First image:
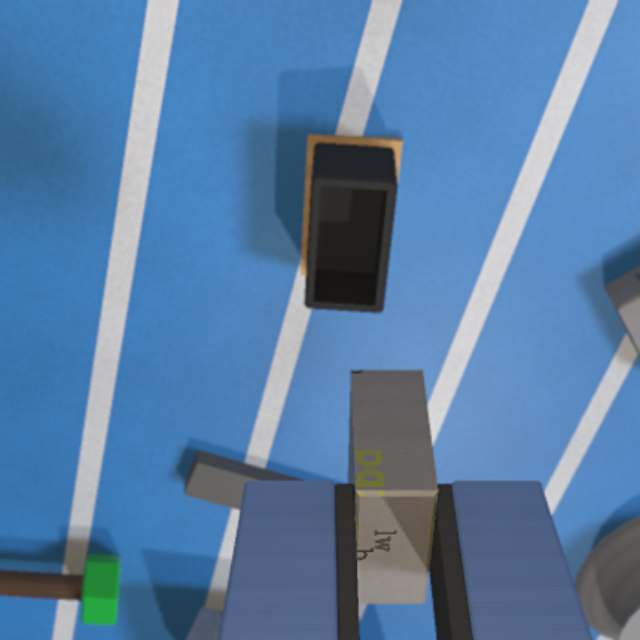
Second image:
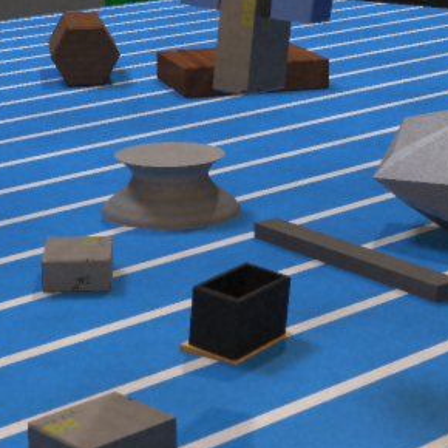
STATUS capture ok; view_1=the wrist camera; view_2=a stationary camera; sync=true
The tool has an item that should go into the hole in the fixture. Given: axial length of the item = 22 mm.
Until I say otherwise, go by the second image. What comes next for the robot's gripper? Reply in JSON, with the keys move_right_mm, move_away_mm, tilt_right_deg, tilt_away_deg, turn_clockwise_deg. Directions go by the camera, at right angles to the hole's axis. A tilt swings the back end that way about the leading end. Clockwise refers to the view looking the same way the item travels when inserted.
{"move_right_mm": 2.3, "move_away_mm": -5.1, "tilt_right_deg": -1, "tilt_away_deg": -4, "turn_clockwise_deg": 3}
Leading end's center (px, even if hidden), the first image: [383, 426]
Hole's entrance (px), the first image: [349, 248]
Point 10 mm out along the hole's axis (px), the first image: [348, 277]
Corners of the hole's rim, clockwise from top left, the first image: [320, 185], [387, 190], [375, 306], [313, 301]
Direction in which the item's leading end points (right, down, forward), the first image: [0.00, -0.70, 0.71]
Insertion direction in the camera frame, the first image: [0.03, -0.65, 0.76]
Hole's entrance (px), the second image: [242, 281]
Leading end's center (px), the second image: [249, 89]
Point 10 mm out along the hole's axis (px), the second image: [246, 239]
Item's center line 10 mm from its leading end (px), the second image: [253, 44]
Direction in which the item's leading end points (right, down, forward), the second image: [-0.08, 0.98, 0.18]
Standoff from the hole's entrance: 43.4 mm
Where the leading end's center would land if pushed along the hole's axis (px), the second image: [233, 272]
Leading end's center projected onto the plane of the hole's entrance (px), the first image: [376, 269]
